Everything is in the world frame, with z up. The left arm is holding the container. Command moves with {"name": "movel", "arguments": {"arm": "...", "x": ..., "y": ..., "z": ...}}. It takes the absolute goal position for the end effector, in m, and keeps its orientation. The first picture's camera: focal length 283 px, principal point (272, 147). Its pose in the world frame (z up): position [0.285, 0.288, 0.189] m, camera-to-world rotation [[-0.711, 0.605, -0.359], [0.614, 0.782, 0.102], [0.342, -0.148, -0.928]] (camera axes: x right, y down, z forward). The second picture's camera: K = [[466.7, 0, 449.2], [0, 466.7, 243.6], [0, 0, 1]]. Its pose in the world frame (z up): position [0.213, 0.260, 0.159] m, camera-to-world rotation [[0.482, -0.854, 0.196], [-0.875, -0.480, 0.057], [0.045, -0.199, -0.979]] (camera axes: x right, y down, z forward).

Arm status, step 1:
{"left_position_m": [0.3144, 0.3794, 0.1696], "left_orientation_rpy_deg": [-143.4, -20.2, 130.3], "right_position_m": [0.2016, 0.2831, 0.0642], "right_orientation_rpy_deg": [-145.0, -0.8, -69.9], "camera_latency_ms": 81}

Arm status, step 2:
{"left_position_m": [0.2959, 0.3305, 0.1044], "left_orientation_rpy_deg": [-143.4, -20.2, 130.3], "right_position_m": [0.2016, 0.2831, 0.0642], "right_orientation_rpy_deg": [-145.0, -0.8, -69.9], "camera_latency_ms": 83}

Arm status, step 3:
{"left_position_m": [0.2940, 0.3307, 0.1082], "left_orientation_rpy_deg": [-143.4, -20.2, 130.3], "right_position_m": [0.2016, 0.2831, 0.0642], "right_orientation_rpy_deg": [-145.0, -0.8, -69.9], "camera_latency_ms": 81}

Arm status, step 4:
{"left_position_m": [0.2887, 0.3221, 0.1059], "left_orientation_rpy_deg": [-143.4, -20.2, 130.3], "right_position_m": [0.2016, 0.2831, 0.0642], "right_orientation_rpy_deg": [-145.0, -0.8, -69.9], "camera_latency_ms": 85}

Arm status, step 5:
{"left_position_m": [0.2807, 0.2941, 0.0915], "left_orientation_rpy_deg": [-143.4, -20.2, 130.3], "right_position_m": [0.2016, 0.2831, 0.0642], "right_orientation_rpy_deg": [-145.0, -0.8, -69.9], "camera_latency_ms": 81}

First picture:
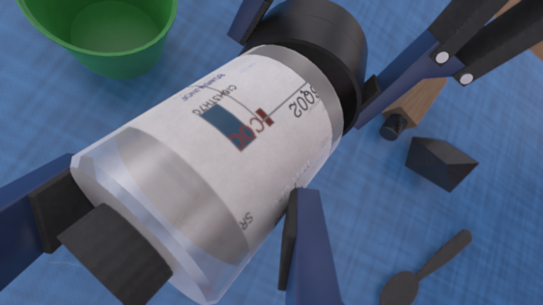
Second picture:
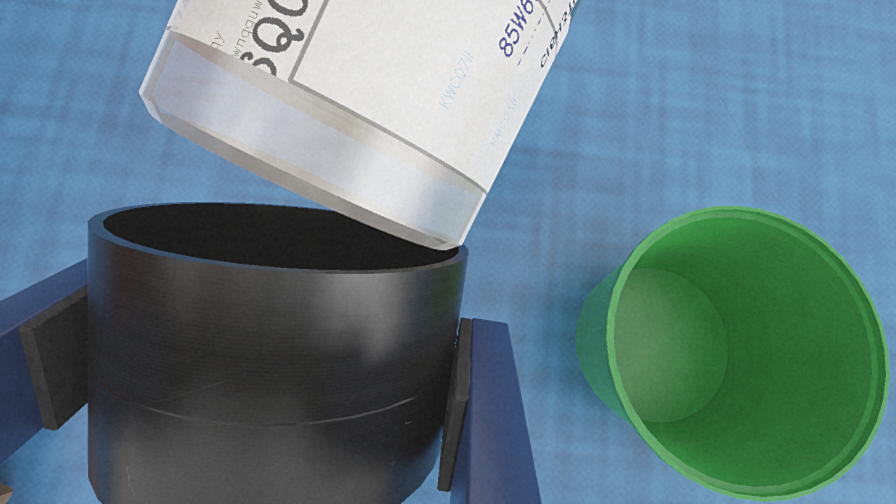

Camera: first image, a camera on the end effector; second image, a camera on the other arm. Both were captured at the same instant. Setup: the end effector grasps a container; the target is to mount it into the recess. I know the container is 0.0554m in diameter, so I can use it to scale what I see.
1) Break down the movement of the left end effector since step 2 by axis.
[-0.0152, -0.0364, -0.0129]
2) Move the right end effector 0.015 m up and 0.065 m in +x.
{"name": "movel", "arguments": {"arm": "right", "x": 0.2666, "y": 0.2831, "z": 0.0792}}
